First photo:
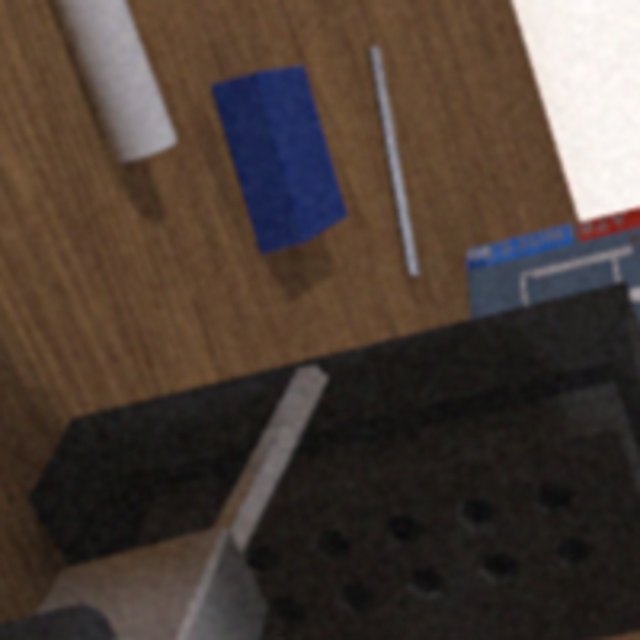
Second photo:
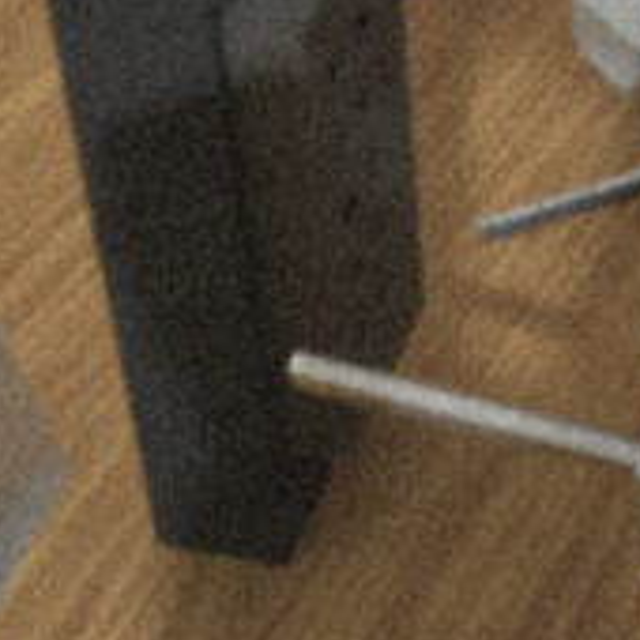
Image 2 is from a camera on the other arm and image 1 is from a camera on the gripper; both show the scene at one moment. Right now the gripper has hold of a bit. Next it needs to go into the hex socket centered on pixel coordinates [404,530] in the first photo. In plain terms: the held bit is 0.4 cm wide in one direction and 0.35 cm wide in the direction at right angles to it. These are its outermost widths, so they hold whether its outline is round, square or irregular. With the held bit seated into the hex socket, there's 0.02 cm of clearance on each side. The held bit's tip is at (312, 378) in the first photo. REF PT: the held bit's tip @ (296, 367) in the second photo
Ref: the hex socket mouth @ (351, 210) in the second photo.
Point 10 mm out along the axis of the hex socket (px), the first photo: (394, 590)
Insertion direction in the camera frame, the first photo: [0.06, -0.43, 0.90]
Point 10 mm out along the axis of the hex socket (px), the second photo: (436, 222)
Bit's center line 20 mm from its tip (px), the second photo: (480, 417)
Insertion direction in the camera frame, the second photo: [-0.98, -0.14, 0.15]
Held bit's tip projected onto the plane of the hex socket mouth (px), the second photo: (278, 364)
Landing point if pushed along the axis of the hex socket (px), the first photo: (315, 368)

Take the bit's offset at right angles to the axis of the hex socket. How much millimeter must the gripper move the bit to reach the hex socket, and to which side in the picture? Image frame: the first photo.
14.1 mm to the right

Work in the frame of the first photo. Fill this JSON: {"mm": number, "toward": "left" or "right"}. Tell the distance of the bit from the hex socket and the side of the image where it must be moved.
{"mm": 14.1, "toward": "right"}

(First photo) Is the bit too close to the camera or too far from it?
Too close

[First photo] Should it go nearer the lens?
No

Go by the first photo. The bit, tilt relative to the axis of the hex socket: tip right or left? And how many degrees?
7.3° right

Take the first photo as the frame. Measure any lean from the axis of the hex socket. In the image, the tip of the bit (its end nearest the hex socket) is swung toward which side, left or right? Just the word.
right

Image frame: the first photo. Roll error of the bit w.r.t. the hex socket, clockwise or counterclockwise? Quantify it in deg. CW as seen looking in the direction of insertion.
Can't tell exactly from this view: somewhere between 13.0° clockwise and 16.0° counterclockwise. A closer look or another angle would help.

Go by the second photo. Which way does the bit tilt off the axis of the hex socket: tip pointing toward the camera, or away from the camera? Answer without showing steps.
Toward

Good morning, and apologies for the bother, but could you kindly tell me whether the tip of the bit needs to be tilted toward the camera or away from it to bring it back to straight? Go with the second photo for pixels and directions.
Away
